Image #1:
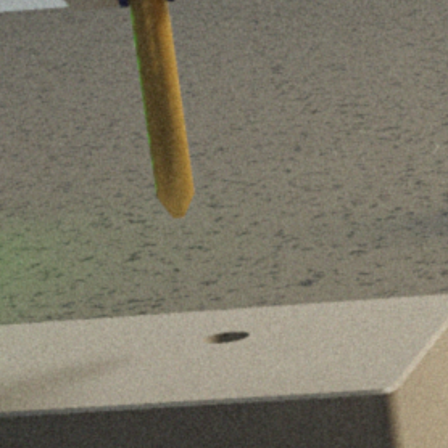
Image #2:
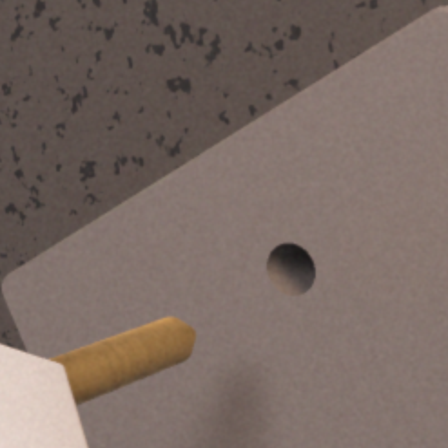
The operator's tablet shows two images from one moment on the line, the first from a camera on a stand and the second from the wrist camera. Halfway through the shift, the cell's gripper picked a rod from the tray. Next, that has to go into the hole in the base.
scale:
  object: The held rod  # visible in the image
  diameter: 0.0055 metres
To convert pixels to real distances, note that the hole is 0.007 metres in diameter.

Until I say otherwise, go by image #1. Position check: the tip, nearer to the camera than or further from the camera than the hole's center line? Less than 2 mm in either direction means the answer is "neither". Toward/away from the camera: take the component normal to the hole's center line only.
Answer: neither

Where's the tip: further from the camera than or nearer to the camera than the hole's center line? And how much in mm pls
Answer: 2 mm nearer

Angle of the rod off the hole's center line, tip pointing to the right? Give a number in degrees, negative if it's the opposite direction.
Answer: 0.0

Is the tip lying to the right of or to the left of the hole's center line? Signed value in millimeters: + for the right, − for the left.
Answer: -5

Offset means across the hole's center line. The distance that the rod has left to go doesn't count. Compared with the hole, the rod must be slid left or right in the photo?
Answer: Right
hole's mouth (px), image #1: [226, 337]
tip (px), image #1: [178, 217]
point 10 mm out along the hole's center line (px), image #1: [217, 272]
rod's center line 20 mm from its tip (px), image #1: [159, 82]
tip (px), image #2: [190, 333]
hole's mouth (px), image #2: [290, 269]
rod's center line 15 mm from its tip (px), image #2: [108, 364]
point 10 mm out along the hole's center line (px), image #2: [247, 284]
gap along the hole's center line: 19 mm
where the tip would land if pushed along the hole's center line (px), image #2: [277, 300]
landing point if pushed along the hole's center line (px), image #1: [196, 343]

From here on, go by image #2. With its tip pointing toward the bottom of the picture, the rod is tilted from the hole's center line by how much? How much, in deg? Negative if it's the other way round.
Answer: 0.0
